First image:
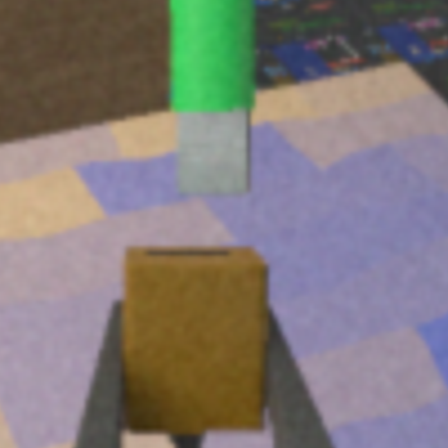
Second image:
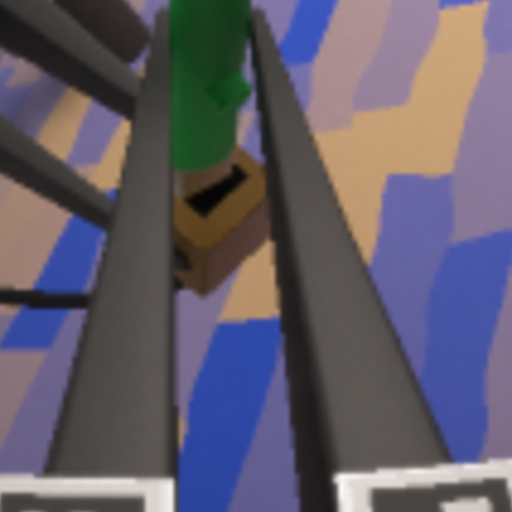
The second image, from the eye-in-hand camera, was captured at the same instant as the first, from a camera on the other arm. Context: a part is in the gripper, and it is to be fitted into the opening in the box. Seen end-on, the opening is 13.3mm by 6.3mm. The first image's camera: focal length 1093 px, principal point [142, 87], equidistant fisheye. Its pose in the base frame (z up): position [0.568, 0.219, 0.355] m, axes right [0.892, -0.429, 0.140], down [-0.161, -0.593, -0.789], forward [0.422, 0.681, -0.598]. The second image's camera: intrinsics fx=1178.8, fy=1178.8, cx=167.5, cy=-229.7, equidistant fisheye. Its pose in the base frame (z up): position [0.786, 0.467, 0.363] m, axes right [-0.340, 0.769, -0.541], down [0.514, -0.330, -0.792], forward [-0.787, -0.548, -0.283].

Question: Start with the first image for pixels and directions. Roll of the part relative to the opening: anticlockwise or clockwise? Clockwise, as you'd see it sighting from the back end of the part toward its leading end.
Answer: clockwise
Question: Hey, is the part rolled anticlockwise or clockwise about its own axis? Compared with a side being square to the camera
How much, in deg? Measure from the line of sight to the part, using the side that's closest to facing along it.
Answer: Unclear from this view: somewhere between 31° clockwise and 1° clockwise. I'd look again from closer, or from another side.
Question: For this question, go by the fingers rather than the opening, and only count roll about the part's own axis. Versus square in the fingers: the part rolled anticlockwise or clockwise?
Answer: anticlockwise
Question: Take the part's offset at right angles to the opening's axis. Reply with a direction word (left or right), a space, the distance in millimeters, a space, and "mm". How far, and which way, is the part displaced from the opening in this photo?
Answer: right 4.5 mm
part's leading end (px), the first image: [215, 193]
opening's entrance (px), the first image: [187, 253]
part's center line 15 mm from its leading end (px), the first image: [213, 103]
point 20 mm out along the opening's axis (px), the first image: [187, 133]
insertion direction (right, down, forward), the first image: [0.00, 1.00, -0.03]
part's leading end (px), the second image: [199, 179]
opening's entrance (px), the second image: [214, 186]
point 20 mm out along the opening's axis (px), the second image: [218, 140]
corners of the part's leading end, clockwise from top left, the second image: [169, 183], [218, 157], [230, 175], [181, 200]
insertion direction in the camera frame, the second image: [0.00, 0.72, 0.69]
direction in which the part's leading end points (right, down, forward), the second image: [-0.01, 0.73, 0.68]
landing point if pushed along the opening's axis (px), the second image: [198, 200]
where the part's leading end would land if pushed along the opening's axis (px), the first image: [214, 253]
